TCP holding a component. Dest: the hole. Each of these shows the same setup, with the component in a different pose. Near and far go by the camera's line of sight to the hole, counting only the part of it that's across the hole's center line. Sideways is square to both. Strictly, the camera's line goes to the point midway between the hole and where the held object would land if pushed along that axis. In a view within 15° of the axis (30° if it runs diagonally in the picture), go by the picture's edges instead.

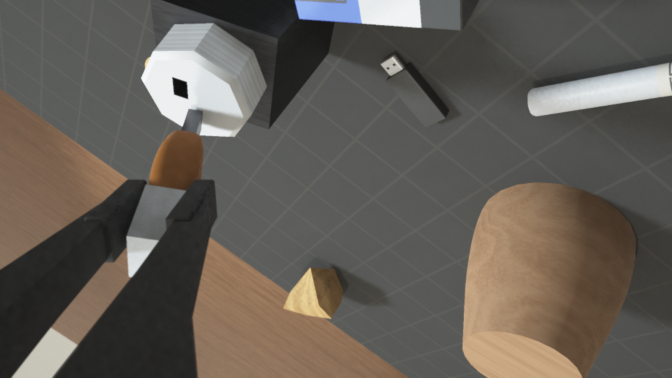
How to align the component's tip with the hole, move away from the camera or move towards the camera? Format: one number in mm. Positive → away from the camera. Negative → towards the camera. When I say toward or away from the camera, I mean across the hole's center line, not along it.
-7

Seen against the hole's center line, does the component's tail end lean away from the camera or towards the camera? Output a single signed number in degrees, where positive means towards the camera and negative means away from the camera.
16

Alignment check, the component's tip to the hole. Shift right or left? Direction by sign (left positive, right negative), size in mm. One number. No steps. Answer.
9

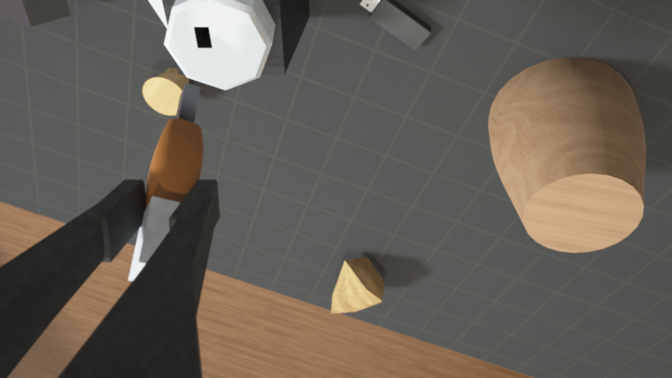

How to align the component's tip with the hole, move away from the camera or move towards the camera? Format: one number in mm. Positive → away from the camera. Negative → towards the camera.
-3

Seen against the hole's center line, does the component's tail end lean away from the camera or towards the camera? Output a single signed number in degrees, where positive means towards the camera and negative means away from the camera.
-17

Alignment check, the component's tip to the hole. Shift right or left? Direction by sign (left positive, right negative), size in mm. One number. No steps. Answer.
2

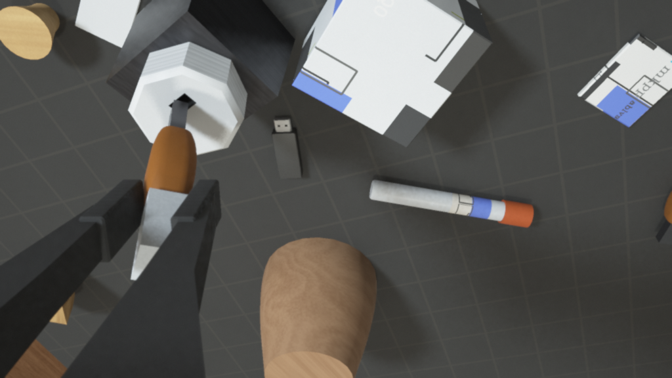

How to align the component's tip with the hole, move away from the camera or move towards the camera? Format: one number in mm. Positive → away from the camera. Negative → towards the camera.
-1

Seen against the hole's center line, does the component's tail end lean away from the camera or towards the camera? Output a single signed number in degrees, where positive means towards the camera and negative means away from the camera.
-2

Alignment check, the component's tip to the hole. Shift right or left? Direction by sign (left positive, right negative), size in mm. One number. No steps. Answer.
-1
